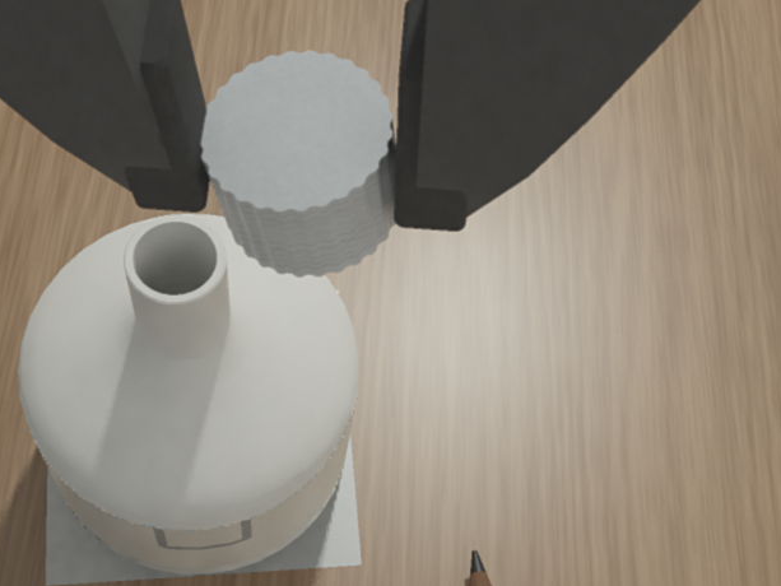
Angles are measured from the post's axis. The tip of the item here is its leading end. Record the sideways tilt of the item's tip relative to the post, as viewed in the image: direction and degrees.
Right, 9°

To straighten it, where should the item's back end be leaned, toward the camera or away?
It should be leaned toward the camera.

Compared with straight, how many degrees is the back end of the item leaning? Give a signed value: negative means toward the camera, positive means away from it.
+2°

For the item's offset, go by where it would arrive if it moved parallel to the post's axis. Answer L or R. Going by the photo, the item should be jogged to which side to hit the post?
L

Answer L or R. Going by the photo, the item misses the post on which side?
R

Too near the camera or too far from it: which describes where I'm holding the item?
Too near the camera.
